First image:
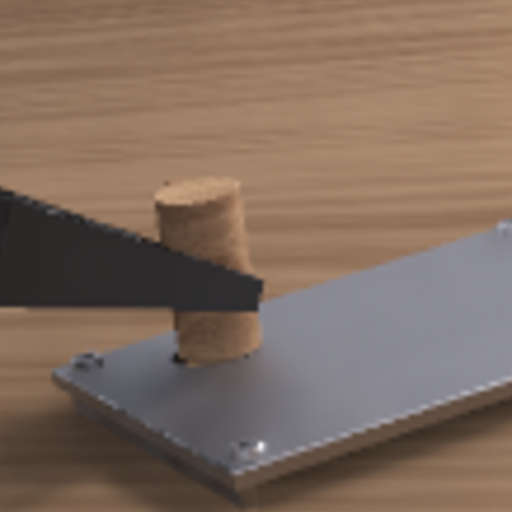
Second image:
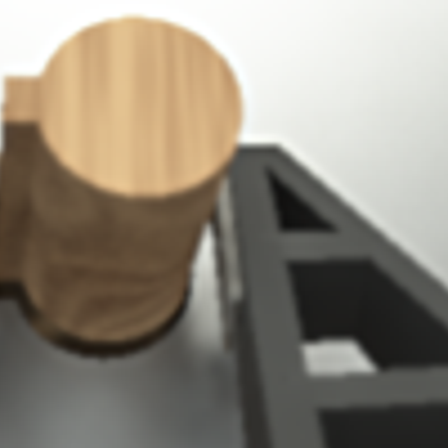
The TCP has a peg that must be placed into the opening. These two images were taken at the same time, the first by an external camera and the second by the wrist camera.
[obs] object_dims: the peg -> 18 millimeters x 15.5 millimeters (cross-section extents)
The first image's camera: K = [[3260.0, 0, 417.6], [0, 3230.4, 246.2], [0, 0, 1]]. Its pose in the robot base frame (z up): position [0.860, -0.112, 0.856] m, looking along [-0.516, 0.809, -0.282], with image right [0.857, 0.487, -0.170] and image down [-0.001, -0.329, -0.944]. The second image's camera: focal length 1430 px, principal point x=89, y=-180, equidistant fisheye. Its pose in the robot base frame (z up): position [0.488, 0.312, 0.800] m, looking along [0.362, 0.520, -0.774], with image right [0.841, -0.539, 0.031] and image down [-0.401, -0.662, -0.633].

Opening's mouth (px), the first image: x=216, y=350
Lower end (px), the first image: x=220, y=346
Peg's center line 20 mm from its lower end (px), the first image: x=204, y=245
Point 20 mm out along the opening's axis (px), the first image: x=195, y=248
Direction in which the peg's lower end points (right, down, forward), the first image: [0.13, 0.94, 0.31]
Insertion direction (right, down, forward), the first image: [0.17, 0.94, 0.28]
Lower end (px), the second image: x=105, y=263
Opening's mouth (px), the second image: x=102, y=273
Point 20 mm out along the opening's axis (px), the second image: x=111, y=183
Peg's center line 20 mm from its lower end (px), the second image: x=126, y=165
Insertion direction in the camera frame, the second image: [-0.03, 0.63, 0.77]
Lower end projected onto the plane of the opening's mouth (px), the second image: x=105, y=265
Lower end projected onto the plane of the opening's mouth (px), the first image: x=221, y=349
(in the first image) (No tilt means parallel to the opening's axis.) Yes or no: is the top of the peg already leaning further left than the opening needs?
no
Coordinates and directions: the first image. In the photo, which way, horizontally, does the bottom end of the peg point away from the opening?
Left
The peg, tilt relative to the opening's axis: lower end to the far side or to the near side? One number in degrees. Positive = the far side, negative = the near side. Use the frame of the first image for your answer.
+2
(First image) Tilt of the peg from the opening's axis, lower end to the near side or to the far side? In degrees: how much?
2° to the far side
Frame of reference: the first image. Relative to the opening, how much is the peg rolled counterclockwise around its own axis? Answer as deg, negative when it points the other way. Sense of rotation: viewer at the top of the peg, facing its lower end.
0
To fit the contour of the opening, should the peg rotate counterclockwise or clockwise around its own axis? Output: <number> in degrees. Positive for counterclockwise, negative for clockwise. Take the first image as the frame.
0
